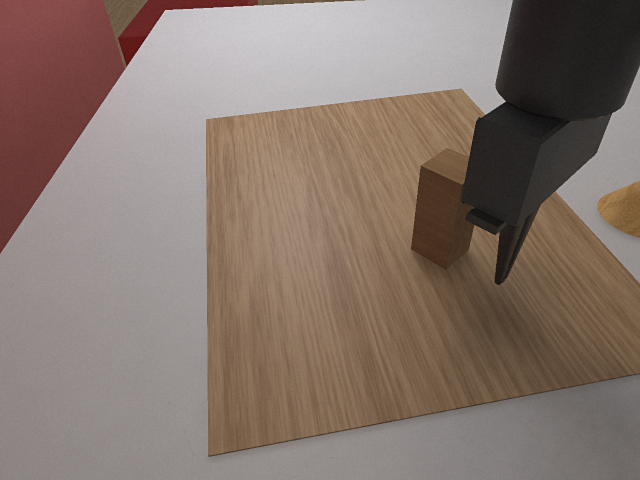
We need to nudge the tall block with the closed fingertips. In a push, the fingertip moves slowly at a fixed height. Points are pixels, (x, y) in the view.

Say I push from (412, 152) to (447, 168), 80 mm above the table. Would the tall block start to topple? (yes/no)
yes

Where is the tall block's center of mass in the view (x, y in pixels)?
(446, 210)
